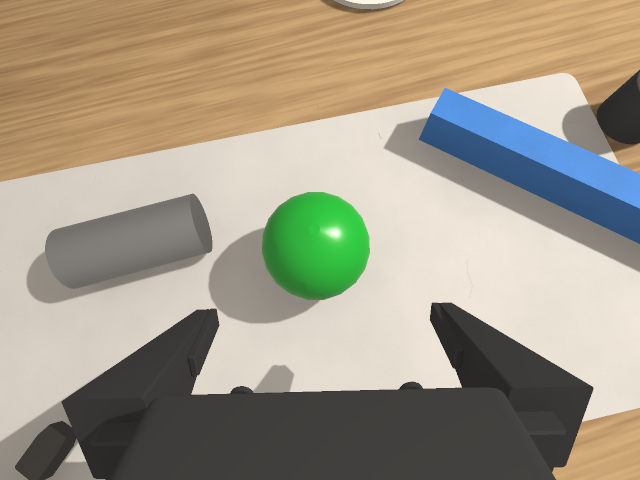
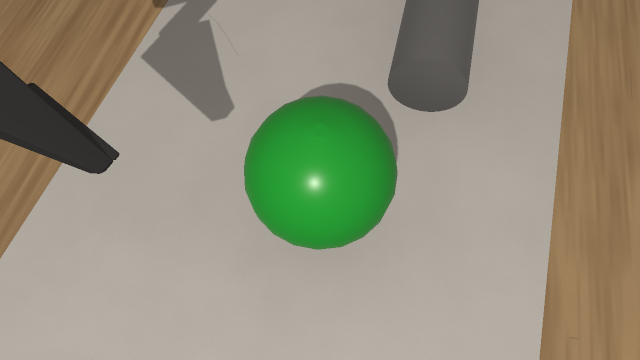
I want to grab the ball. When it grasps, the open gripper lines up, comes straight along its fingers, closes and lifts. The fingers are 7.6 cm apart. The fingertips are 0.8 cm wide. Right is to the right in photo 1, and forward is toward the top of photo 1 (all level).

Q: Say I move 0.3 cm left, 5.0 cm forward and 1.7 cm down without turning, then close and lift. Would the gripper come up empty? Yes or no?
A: Yes
